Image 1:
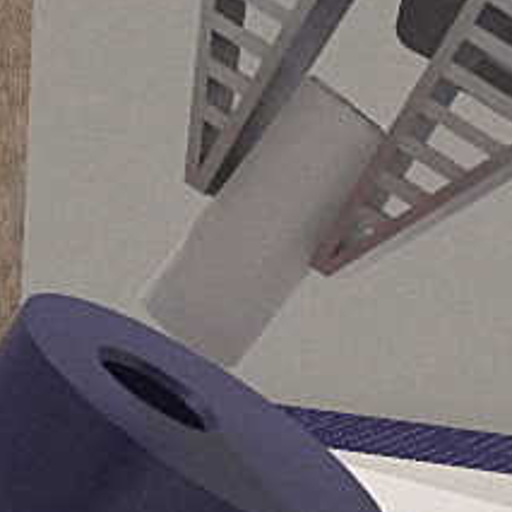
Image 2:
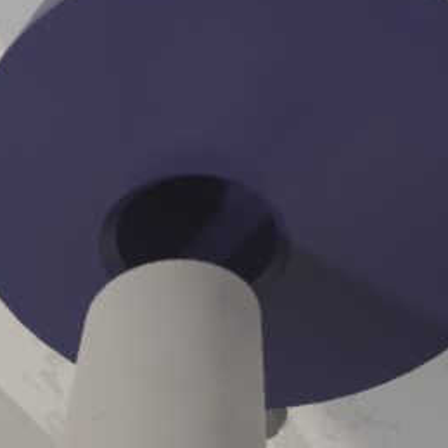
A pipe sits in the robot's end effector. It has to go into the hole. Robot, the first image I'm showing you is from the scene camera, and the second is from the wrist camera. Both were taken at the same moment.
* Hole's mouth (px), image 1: (158, 388)
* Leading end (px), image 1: (187, 330)
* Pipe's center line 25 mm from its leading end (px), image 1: (268, 226)
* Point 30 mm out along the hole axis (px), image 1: (245, 259)
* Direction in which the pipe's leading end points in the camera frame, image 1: [-0.61, 0.77, 0.20]
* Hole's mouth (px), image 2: (196, 249)
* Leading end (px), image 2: (175, 324)
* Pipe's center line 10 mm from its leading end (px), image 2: (170, 388)
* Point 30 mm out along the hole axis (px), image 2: (164, 435)
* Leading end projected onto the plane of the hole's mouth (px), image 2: (187, 256)
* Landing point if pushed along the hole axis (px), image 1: (151, 385)
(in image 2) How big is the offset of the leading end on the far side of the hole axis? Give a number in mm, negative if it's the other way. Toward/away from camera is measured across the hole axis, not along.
2
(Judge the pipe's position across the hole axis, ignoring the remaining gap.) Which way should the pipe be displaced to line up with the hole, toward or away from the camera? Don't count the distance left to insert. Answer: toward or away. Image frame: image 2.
toward
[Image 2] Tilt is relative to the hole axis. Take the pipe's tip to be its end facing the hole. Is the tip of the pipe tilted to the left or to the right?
The tip is tilted to the left.
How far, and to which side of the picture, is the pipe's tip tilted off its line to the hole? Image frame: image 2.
4° to the left
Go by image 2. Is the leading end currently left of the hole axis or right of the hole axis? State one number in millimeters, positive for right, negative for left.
-1
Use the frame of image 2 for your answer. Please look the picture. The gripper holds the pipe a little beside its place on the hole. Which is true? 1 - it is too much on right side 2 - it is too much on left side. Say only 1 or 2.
2
